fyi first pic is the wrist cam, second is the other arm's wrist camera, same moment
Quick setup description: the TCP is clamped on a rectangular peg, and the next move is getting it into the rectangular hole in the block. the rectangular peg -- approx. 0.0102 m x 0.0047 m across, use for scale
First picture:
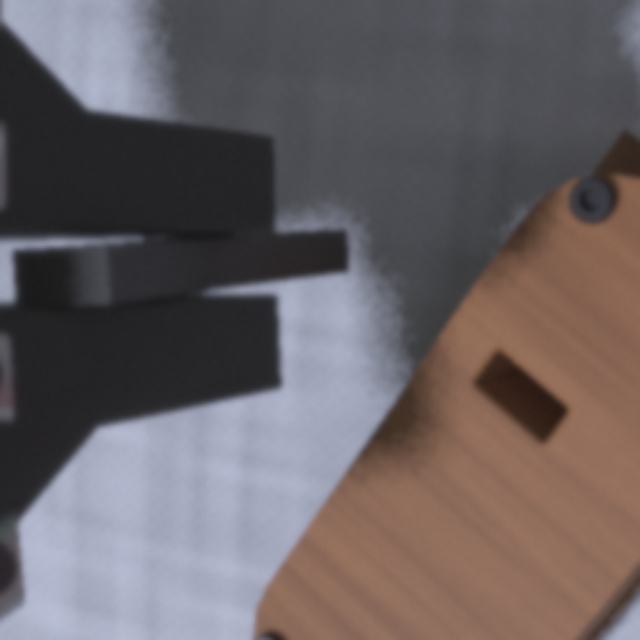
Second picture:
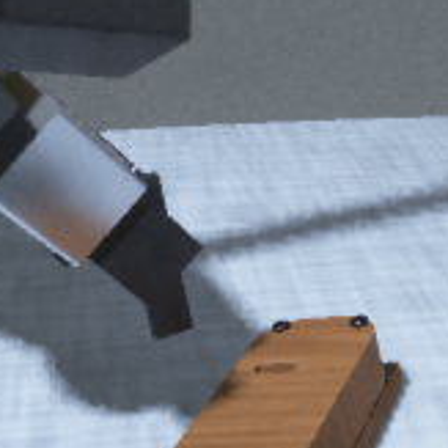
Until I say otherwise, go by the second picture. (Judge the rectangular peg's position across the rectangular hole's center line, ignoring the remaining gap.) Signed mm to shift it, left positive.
-22 mm
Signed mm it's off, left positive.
22 mm
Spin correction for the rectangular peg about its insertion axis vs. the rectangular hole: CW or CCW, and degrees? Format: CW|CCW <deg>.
CW 39
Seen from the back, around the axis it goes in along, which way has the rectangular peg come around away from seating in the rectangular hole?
Counterclockwise
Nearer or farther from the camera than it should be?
farther
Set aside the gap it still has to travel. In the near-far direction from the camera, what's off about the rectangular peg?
It's too far from the camera.
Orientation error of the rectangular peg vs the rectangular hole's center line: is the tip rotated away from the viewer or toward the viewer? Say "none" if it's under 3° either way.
none
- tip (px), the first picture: [306, 252]
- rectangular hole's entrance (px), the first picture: [520, 396]
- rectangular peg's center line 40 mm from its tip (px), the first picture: [60, 275]
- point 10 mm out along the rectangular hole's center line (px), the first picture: [483, 407]
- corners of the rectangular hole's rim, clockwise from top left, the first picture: [497, 347], [570, 409], [543, 444], [471, 382]
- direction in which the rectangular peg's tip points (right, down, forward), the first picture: [0.34, -0.03, 0.94]
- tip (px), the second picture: [172, 331]
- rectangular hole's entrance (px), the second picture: [274, 366]
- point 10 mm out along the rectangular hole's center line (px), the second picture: [265, 330]
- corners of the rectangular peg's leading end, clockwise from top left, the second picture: [151, 333], [189, 321], [194, 328], [155, 340]
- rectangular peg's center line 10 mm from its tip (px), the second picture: [163, 294]
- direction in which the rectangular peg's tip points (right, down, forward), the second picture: [0.13, 0.90, 0.43]
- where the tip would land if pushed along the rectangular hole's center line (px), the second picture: [184, 370]
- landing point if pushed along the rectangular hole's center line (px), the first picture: [357, 251]
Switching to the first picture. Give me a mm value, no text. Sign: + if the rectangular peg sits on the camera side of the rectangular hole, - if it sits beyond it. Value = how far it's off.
-17
